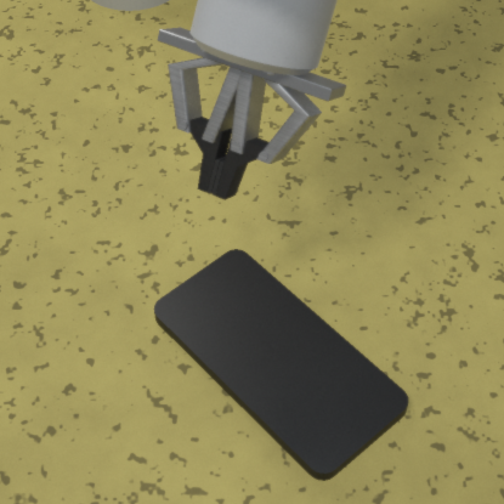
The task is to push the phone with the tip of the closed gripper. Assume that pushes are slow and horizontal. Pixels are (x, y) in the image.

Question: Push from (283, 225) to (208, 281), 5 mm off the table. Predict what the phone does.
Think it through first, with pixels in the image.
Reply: In the image, it goes mostly left.
The center of mass is at (276, 356).
The push's line passes above the center of mass.
Pushing left, above the center of mass, turns it counterclockwise.
Answer: It slides, and turns counterclockwise by about 20° (seen from above).
